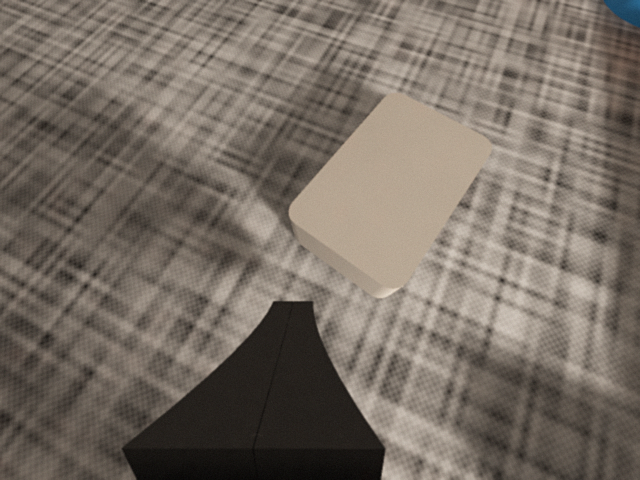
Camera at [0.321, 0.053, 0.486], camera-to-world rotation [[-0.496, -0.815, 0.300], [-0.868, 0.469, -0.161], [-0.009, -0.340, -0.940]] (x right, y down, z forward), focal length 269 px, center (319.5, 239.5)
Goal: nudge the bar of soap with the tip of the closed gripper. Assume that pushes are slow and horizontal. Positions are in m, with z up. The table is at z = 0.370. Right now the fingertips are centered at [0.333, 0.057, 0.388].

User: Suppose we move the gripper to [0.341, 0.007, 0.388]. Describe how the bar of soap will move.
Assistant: It slides, and turns counterclockwise by about 20° (seen from above).

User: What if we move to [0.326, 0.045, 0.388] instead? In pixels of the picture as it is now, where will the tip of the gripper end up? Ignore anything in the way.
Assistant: [334, 310]

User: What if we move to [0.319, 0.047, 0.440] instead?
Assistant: [360, 329]
